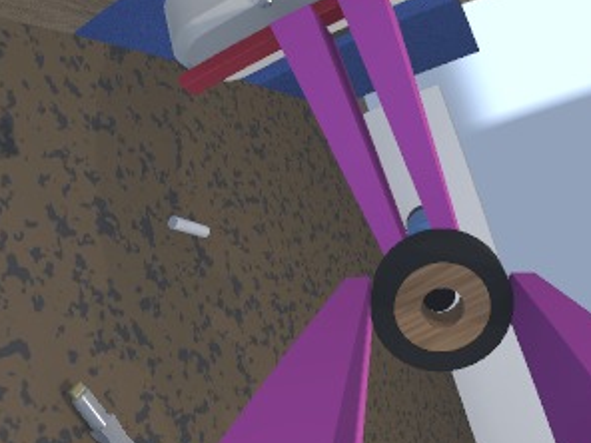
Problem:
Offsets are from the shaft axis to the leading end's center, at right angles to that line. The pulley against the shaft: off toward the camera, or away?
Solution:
toward the camera
